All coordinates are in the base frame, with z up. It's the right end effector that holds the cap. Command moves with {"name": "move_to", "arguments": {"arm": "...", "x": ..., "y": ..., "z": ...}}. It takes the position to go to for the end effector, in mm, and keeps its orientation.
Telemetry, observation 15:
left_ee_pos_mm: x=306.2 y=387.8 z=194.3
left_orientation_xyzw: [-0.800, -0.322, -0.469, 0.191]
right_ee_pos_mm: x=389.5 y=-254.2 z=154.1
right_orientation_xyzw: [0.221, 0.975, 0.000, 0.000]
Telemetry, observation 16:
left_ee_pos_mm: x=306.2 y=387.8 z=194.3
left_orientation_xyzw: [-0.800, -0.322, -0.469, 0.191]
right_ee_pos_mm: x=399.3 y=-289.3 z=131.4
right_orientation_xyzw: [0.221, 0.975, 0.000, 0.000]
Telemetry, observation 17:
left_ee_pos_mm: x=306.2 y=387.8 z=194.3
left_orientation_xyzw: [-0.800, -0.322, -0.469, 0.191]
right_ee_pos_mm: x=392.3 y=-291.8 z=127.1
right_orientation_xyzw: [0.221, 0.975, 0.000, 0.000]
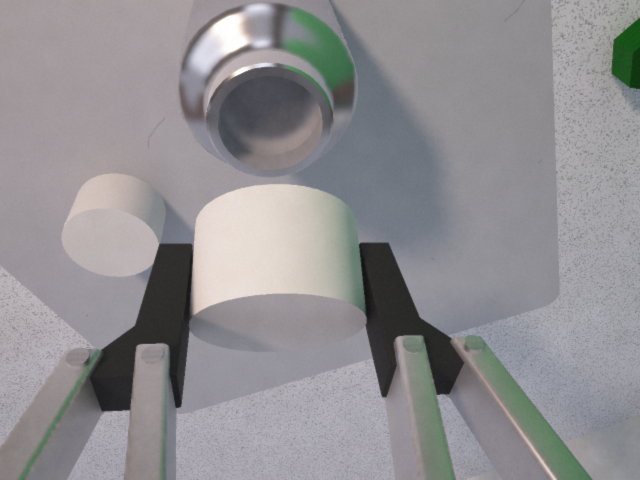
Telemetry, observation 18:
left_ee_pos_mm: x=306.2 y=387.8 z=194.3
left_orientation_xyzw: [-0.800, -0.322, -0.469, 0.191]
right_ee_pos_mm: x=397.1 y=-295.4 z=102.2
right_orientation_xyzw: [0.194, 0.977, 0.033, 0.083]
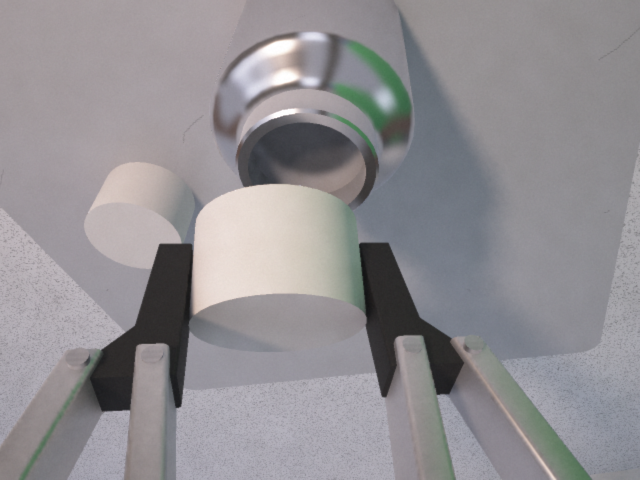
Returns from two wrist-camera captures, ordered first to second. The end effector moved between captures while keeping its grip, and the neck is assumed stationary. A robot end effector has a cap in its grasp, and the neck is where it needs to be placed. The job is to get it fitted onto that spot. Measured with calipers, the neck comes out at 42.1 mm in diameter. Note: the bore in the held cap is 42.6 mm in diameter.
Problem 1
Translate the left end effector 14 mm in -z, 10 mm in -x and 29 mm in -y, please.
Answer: {"name": "move_to", "arguments": {"arm": "left", "x": 296.2, "y": 358.8, "z": 180.3}}
